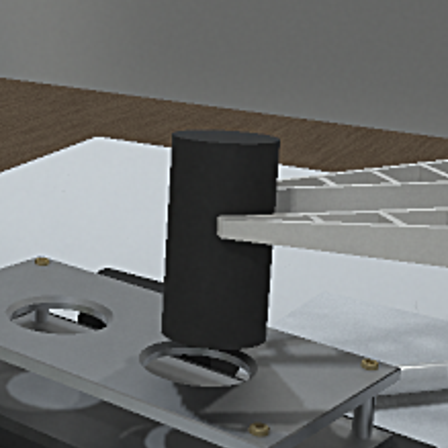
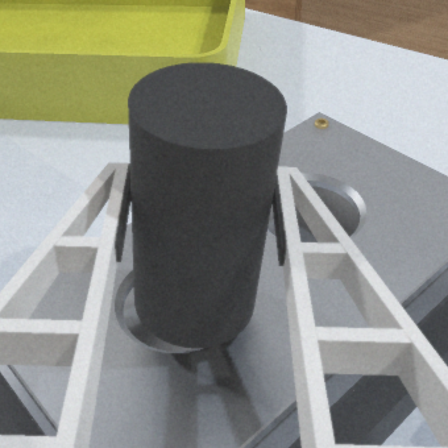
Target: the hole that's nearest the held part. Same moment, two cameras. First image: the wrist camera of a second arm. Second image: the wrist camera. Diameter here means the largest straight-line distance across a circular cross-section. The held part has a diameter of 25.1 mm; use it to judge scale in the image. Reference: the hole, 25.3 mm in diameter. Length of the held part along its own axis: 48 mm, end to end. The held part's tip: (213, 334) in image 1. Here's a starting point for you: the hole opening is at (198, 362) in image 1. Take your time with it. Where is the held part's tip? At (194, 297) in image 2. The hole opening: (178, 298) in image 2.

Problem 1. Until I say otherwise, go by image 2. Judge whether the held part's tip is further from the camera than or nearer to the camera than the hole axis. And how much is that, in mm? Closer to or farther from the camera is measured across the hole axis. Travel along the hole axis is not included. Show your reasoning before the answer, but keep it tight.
Image 2: bottom at (194, 297), hole at (178, 298)
Image 1: bottom at (213, 334), hole at (198, 362)
Let g be the gap along the axis, d the offset away from image 2's camera, and s the offset to the right in image 2
s ≈ 3.4 mm
In image 2 it looks 0.0 mm out along the axis: 0.64 g + 0.77 d - 0.01 s = 0.0
In image 1 it looks 6.9 mm out along the axis: 0.93 g - 0.13 d + 0.35 s = 6.9
Solving: g = 5.5 mm, d = -4.5 mm
Final answer: nearer, 4.5 mm
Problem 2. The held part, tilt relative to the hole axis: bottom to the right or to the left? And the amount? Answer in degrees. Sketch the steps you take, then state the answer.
Bottom at (194, 297)
30 mm back along its center line: (201, 187)
If it were straight, that would be at (187, 186)
The difference has a component of 14.8 px to the right
At about 5.67 px/mm, that's 14.8 / 5.67 = 2.6 mm
Its top leans asin(2.6 / 30) = 5° that way, so its bottom points to the left
Final answer: left, 5°
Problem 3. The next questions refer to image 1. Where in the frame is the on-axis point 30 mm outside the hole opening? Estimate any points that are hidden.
(207, 241)
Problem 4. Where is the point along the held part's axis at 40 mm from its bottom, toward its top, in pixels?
(223, 169)
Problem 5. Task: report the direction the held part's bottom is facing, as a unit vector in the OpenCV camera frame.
[-0.04, 0.99, 0.16]
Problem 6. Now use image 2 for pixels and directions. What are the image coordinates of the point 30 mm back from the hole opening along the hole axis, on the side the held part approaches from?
(168, 194)
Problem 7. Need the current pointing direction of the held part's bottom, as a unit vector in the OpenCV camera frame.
[-0.05, 0.76, 0.64]
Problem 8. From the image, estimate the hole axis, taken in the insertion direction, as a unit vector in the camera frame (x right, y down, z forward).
[0.04, 0.77, 0.64]
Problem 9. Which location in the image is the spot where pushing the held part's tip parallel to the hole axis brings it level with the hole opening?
(195, 314)
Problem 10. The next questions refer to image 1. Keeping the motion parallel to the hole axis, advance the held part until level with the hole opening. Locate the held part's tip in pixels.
(211, 355)
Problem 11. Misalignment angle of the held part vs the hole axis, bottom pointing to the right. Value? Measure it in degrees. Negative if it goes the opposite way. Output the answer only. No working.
1
